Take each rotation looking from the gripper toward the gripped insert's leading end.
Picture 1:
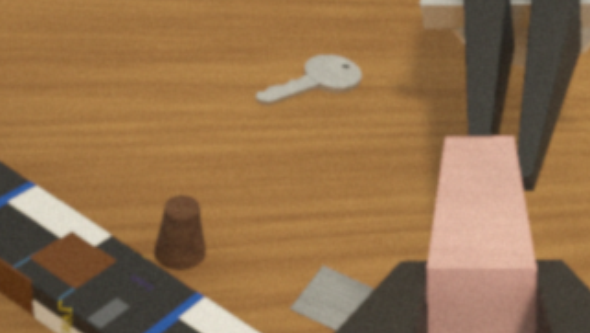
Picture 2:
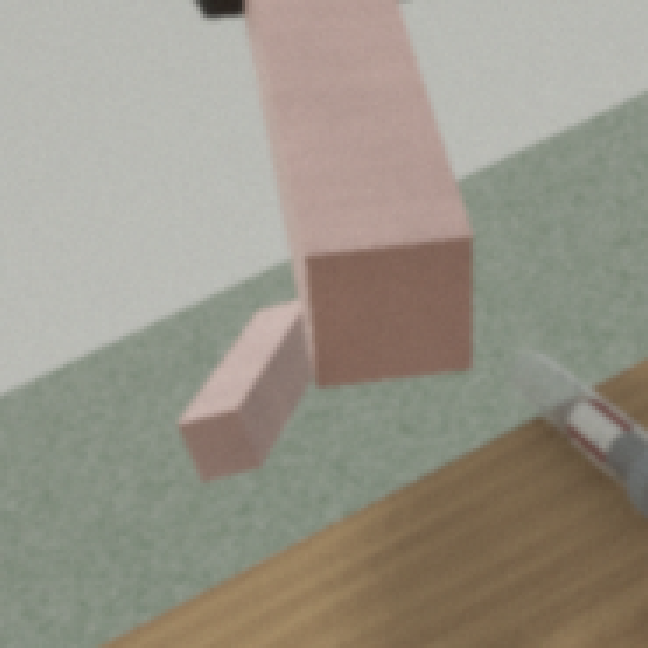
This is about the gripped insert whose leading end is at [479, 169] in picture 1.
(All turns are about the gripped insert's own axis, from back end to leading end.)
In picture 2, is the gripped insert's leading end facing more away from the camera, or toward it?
toward

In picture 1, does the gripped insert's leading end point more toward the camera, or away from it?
away

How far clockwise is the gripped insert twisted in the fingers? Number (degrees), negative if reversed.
0
